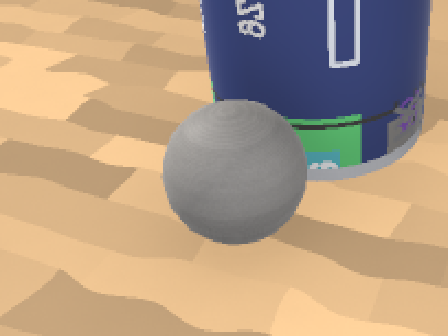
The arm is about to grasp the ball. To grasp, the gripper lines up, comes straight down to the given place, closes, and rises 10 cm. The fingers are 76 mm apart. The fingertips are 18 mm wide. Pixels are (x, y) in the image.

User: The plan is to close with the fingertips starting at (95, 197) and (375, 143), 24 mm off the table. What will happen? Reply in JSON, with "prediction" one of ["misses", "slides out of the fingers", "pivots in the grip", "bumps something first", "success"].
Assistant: {"prediction": "success"}
